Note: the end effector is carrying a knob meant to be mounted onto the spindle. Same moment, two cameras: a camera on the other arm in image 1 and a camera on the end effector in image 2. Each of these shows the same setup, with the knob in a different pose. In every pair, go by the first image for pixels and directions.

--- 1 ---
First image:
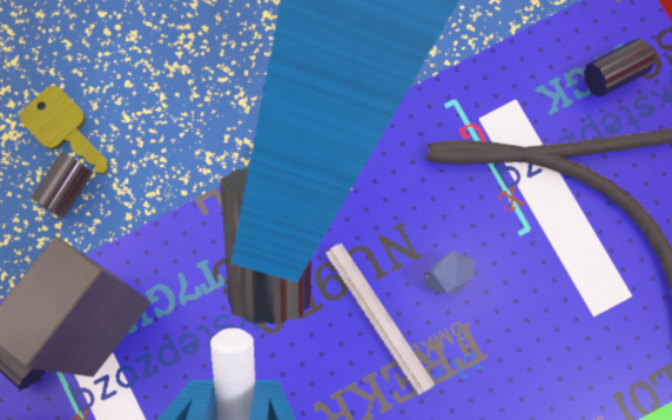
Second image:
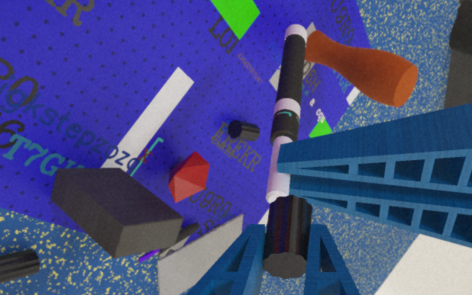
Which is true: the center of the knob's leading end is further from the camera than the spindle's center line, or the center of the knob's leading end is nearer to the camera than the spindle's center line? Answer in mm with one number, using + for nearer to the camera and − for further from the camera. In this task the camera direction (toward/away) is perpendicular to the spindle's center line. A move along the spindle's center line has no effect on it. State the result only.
7.5
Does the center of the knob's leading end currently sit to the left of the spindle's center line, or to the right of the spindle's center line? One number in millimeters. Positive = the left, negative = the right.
-7.7
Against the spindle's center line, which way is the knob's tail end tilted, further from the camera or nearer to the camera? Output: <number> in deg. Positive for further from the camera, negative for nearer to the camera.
0
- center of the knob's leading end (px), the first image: (269, 303)
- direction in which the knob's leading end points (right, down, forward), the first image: [0.00, 0.85, 0.53]
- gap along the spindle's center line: 11.5 mm

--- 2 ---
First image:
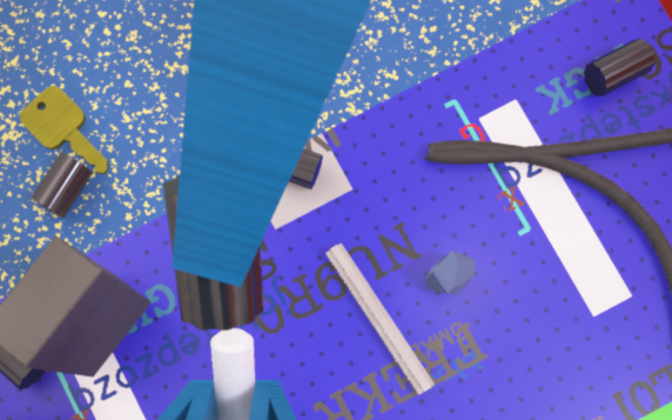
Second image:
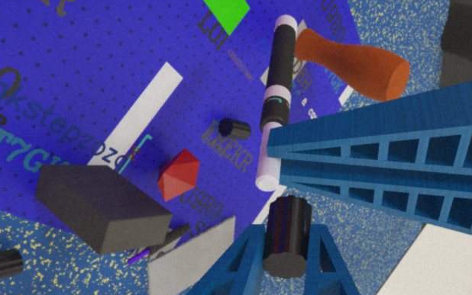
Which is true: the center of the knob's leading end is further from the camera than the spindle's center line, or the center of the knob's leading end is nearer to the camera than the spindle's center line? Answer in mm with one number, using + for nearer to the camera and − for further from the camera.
9.3
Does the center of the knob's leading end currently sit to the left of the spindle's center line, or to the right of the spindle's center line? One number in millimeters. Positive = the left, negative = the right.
1.5
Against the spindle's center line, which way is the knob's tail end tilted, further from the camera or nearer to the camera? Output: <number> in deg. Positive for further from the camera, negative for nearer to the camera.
1
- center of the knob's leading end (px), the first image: (221, 309)
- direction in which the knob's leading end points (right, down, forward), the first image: [0.02, 0.86, 0.52]
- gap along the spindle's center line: 11.7 mm

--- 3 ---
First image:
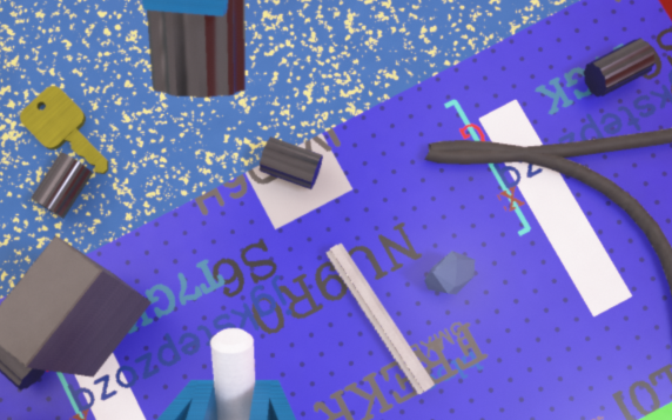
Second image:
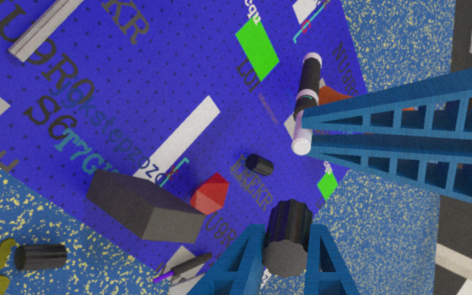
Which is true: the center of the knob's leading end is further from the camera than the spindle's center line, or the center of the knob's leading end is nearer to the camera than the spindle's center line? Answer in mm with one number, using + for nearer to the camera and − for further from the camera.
-0.7
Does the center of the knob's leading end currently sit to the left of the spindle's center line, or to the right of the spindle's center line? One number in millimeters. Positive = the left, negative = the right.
2.6
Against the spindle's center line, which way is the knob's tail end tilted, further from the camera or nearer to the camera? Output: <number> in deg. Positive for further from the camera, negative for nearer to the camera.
0
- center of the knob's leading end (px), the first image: (198, 86)
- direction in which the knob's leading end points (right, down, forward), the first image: [-0.04, 0.85, 0.53]
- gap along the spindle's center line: 48.4 mm
